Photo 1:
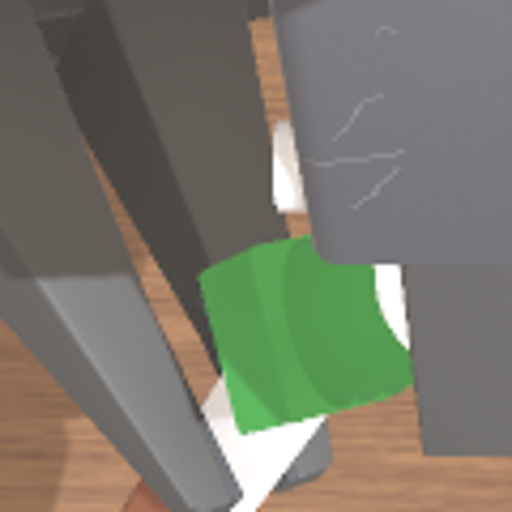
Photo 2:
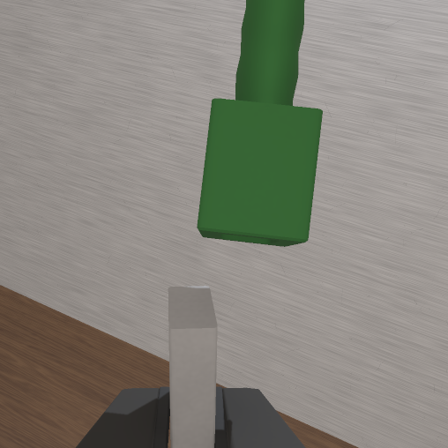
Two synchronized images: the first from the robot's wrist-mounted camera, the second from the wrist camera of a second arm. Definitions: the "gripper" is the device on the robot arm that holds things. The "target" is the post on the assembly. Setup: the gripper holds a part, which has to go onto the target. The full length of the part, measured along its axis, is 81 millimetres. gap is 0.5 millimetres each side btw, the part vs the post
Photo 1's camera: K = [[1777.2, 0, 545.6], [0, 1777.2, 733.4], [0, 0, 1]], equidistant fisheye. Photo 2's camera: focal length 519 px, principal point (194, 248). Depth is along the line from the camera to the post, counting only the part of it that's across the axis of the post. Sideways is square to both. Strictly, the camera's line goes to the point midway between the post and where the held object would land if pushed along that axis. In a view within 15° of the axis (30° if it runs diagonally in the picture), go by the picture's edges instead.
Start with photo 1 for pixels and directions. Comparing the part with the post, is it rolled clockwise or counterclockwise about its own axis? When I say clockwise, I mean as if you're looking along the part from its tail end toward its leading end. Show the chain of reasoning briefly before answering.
Across its leading end, its midline runs from (247, 260) to (288, 423)
Matched to the post, that would run from (238, 263) to (297, 419)
So it's rolled about 7° clockwise
Answer: clockwise
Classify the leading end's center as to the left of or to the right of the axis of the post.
left
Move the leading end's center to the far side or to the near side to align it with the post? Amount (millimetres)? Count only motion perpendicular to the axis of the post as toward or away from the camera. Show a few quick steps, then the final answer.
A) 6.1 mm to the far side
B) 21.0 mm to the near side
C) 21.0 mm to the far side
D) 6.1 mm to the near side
Photo 1: leading end at (267, 341), post at (291, 368)
Photo 2: leading end at (247, 239), post at (191, 305)
Let g be the gap along the axis, d the offset away from photo 1's camera, and s the offset to the right in photo 1
s ≈ -4.0 mm
In photo 1 it looks 1.0 mm out along the axis: 0.61 g + 0.79 d + 0.01 s = 1.0
In photo 2 it looks 8.5 mm out along the axis: 0.89 g - 0.25 d + 0.39 s = 8.5
Solving: g = 9.6 mm, d = -6.1 mm
Answer: A
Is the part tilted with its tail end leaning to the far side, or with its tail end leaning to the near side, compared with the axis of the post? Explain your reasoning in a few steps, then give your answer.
Leading end at (267, 341)
30 mm back along its center line: (387, 301)
If it were straight, that would be at (371, 186)
The difference has a component of 68.9 px to the near side
At about 7.61 px/mm, that's 68.9 / 7.61 = 9.1 mm
Its tail end leans asin(9.1 / 30) = 18° that way, so its leading end points to the far side
Answer: near side
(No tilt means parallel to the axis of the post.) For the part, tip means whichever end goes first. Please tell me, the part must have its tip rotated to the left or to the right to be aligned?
To the right.
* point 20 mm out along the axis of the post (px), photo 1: (355, 277)
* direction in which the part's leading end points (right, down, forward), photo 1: [-0.52, -0.06, 0.85]
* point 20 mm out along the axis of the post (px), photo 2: (191, 159)
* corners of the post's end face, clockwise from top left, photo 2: (168, 286), (209, 285), (218, 327), (169, 329)
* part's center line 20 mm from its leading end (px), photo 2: (265, 86)
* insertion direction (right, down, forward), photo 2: [0.00, 0.93, 0.36]
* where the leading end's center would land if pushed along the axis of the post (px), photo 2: (244, 306)
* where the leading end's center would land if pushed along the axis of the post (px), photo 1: (240, 384)
